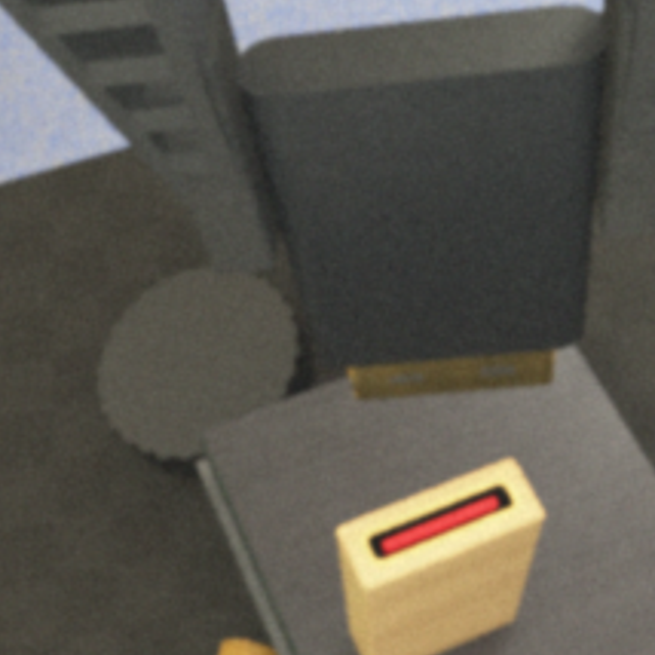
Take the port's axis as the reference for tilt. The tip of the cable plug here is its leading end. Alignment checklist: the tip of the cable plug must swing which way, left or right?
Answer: left
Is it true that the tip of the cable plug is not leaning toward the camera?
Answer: No
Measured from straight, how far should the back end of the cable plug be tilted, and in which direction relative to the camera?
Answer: 3°, toward the camera
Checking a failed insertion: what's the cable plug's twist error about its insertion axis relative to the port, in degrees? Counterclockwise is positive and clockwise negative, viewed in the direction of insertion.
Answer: -23°
